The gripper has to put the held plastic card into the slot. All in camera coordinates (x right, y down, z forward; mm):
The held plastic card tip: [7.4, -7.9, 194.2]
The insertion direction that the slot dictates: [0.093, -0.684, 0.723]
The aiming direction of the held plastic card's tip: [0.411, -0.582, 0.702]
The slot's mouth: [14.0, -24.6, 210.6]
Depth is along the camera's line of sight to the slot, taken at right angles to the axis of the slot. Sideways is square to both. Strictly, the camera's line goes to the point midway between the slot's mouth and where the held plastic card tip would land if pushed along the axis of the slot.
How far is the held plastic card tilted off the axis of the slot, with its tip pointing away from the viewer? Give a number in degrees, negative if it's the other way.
3

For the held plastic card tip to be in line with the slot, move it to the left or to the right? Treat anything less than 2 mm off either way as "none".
right

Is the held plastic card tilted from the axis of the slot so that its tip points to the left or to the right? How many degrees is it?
19 deg right

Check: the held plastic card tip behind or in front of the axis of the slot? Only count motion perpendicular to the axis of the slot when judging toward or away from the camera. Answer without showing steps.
behind
